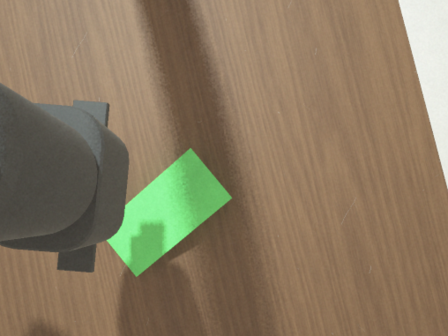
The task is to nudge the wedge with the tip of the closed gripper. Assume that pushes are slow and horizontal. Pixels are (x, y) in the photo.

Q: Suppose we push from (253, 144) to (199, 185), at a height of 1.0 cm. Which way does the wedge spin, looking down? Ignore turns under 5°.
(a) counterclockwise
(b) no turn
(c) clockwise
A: b
